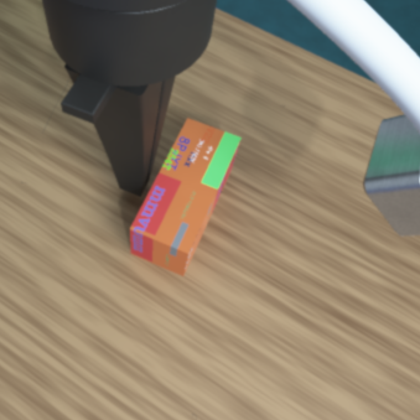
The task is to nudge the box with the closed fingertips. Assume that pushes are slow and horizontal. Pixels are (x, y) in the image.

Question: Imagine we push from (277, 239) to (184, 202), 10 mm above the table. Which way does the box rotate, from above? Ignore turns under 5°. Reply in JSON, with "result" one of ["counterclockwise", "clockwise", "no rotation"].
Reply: {"result": "no rotation"}

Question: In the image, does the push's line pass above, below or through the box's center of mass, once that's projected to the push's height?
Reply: Through it

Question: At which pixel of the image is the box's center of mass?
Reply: (185, 196)

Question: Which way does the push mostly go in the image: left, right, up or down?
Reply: left
